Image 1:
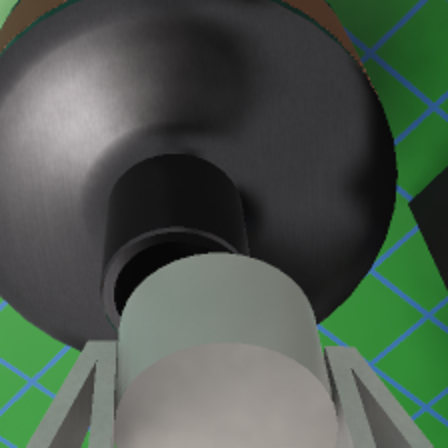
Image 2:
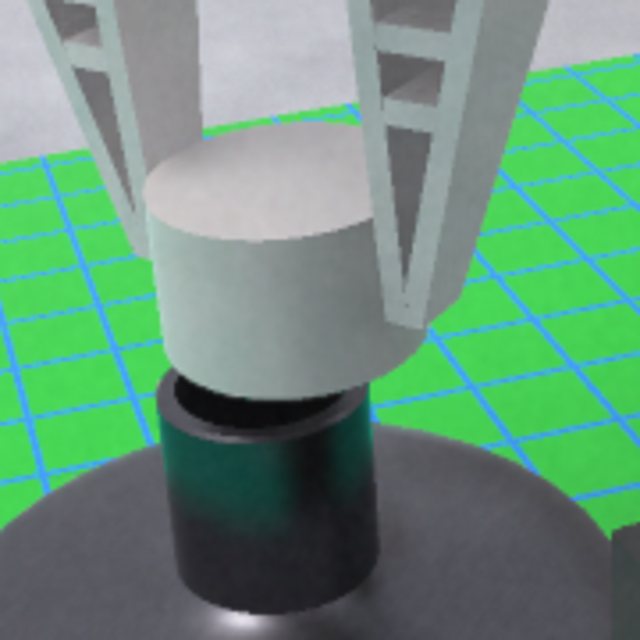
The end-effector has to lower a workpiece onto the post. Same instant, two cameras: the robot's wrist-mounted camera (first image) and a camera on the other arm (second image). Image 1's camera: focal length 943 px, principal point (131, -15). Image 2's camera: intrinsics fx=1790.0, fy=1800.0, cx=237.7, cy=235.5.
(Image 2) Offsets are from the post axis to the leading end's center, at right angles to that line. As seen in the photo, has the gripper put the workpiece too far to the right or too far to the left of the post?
It has put it too far to the right.
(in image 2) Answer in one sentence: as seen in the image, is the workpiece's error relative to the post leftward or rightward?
Its error is rightward.
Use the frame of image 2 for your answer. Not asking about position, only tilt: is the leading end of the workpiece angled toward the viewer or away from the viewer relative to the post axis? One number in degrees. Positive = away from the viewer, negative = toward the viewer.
+1
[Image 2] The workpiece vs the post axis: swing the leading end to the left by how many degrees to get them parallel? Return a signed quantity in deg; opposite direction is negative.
+1
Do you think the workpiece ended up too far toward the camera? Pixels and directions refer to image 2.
Yes
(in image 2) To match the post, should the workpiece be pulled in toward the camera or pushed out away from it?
Pushed out
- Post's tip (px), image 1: (177, 295)
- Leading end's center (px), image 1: (217, 333)
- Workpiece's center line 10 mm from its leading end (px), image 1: (222, 396)
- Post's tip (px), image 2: (261, 382)
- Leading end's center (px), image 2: (296, 330)
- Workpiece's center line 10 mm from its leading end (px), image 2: (286, 229)
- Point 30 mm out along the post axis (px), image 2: (232, 75)
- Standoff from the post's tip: 7 mm
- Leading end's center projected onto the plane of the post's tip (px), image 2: (301, 395)
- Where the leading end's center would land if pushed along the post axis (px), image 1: (214, 297)
